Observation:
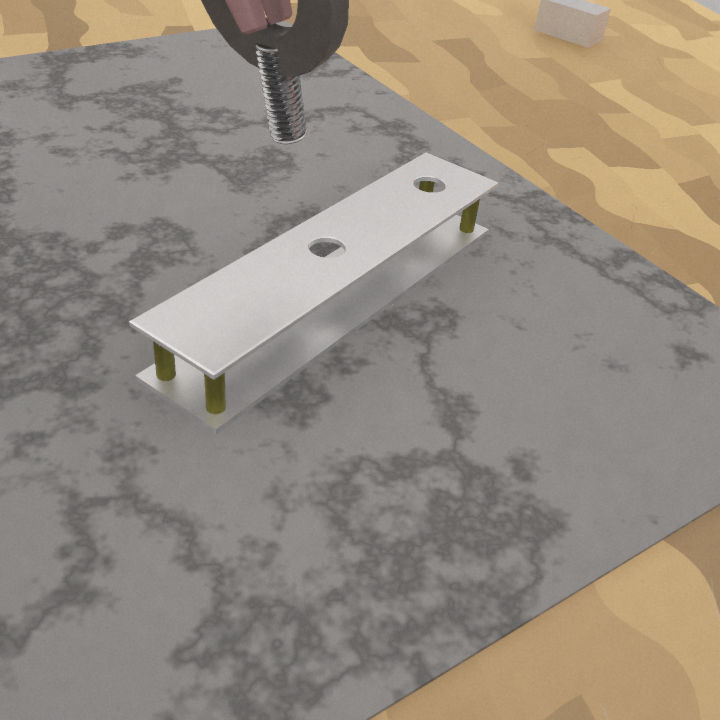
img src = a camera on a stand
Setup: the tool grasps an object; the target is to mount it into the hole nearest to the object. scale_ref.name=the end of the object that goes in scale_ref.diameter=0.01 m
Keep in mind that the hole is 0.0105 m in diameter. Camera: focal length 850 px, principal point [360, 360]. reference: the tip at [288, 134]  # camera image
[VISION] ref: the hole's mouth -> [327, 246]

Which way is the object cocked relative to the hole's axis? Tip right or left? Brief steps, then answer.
Tip at [288, 134]
30 mm back along its center line: [272, 23]
If it were straight, that would be at [292, 18]
The difference has a component of 19.8 px left
At about 4.21 px/mm, that's 19.8 / 4.21 = 4.7 mm
Its top leans asin(4.7 / 30) = 9° that way, so its tip points right
Final answer: right
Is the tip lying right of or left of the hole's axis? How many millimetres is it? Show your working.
Tip at [288, 134], hole at [327, 246]
Gap along the axis ≈ 30.5 mm
Pushed straight in, it lands at [285, 234]
Its miss has a component of 41.9 px left
Scale that way ≈ 3.53 px/mm
Offset = 41.9 / 3.53 = 11.9 mm
Final answer: 11.9 mm left
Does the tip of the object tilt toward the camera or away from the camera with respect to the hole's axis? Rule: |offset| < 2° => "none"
away
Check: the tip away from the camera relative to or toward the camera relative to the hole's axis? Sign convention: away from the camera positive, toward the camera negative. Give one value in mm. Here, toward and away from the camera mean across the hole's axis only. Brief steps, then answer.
Tip at [288, 134], hole at [327, 246]
Gap along the axis ≈ 30.5 mm
Pushed straight in, it lands at [285, 234]
Its miss has a component of 10.3 px away from the camera
Scale that way ≈ 1.91 px/mm
Offset = 10.3 / 1.91 = 5.4 mm
Final answer: 5.4
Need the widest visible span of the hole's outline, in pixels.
37
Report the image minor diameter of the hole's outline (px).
20
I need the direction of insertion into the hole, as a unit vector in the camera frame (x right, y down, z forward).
[-0.08, 0.76, 0.65]
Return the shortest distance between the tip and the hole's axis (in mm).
13.0
